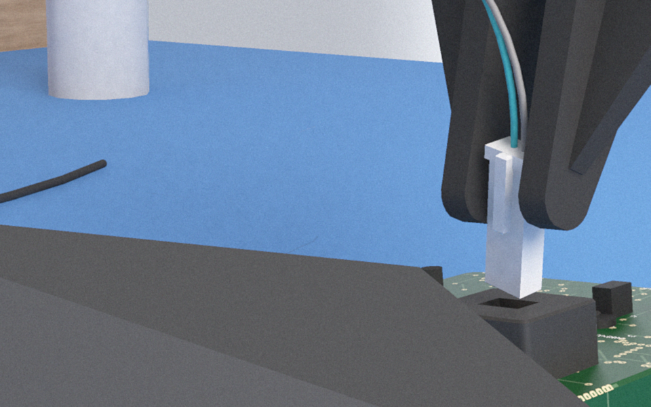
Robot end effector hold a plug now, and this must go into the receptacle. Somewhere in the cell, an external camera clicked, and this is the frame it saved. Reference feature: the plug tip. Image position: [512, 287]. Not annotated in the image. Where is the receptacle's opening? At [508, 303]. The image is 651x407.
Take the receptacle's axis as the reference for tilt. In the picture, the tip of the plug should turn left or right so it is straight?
right
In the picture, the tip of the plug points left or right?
left
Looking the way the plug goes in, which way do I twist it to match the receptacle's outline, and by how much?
Counterclockwise, 5°
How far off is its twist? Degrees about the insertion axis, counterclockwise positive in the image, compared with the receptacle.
-5
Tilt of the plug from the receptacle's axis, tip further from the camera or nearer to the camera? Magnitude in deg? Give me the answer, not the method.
17° further
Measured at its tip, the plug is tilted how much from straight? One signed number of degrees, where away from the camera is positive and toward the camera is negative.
+17°
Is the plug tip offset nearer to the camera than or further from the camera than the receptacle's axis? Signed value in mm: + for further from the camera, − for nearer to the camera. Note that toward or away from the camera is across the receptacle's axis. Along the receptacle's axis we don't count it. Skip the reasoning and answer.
-1.2
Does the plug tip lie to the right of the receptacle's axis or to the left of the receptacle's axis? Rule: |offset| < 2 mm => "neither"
neither
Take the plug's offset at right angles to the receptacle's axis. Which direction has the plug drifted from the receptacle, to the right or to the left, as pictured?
It has drifted to the right.
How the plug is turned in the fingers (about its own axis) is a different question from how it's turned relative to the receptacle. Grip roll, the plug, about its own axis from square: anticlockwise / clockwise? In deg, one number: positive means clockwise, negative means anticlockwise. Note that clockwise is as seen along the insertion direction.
1
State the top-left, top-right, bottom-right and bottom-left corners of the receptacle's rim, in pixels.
[476, 304], [499, 297], [540, 302], [517, 309]
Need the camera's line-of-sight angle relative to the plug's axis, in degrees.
62
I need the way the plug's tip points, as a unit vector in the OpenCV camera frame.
[0.01, 0.91, 0.41]
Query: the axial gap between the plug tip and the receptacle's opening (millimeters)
2.6
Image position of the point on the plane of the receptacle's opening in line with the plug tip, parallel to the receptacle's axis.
[513, 304]
